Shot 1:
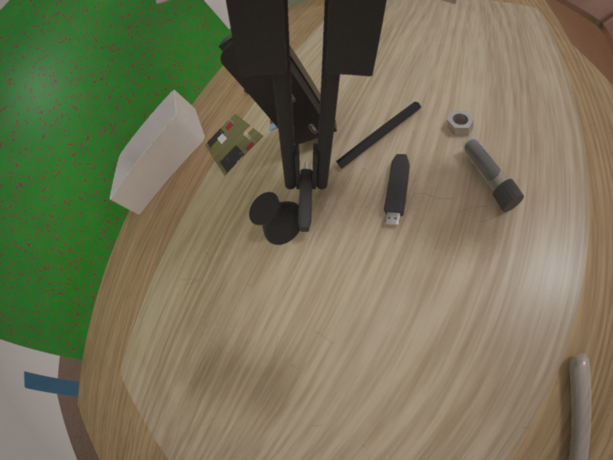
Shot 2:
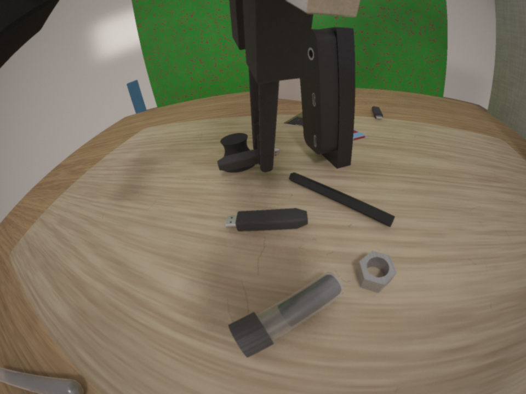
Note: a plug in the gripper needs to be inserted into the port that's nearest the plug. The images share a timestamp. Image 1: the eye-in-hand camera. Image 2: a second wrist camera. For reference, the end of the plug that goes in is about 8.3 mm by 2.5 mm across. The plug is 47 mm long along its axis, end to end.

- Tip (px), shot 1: (306, 165)
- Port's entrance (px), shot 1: (313, 128)
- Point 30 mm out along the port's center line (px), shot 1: (313, 160)
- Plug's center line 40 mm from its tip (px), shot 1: (305, 218)
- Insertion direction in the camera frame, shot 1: [0.00, -0.90, 0.44]
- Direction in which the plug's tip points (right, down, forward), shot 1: [0.02, -0.90, 0.43]
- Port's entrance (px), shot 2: (315, 141)
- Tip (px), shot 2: (279, 151)
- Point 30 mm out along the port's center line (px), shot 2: (276, 149)
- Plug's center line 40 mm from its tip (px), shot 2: (227, 163)
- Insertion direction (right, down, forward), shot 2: [0.96, -0.26, 0.12]
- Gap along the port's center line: 2.59 cm
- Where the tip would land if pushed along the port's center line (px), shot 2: (310, 144)
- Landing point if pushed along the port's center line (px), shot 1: (306, 138)

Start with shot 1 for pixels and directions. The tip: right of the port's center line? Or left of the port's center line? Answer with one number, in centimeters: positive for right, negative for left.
-0.47

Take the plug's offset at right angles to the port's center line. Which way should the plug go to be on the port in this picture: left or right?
right

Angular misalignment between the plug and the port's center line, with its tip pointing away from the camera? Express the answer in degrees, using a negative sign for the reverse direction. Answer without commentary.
-1

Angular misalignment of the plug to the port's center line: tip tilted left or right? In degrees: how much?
Right, 1°

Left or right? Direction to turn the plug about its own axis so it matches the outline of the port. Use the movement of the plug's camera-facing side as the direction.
Left

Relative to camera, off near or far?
Far

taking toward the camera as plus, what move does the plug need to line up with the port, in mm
+9.5 mm

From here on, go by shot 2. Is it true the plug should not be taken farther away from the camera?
Yes

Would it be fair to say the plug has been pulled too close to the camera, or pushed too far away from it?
pushed
